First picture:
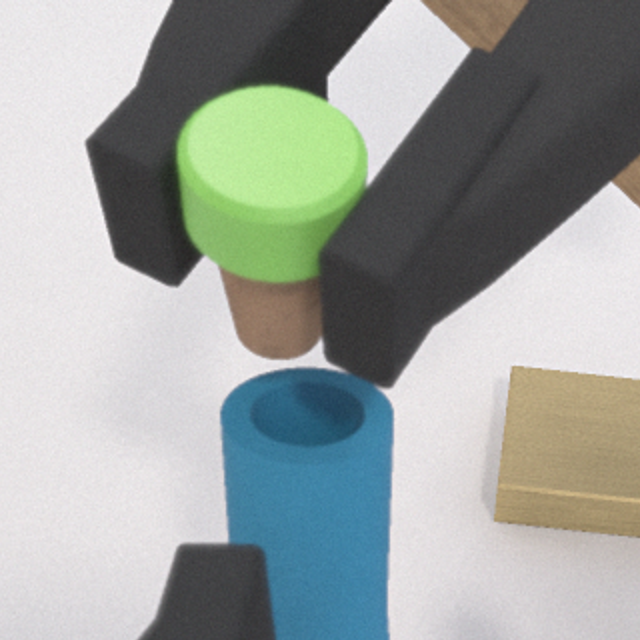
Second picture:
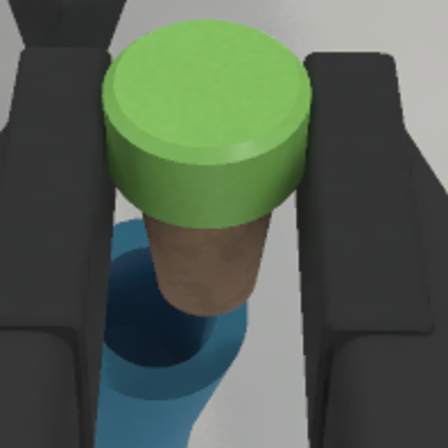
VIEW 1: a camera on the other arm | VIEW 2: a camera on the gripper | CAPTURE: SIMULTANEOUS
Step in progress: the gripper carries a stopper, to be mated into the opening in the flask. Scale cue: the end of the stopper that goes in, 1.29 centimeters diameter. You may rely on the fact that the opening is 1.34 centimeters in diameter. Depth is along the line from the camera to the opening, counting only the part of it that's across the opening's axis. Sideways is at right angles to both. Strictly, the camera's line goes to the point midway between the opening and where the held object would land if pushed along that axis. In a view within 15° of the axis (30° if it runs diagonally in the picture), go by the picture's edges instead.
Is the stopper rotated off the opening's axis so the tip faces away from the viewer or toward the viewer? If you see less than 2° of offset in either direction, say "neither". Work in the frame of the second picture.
Toward
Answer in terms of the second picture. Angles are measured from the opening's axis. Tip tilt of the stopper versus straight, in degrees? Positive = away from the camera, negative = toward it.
-13°
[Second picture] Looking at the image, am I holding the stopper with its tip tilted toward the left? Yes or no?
No
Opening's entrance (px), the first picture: (308, 413)
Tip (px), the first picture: (279, 325)
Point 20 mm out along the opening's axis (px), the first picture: (305, 258)
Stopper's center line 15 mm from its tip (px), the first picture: (276, 232)
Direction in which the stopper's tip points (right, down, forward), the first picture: [-0.14, 0.48, 0.86]
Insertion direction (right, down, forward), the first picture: [-0.09, 0.75, 0.65]
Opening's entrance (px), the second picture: (154, 306)
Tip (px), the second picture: (207, 276)
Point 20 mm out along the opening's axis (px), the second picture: (186, 232)
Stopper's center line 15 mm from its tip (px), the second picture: (207, 173)
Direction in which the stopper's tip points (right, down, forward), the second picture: [-0.01, 0.73, 0.69]
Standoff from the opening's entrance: 10.4 mm
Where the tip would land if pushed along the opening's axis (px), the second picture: (189, 311)
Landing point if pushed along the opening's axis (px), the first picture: (281, 403)
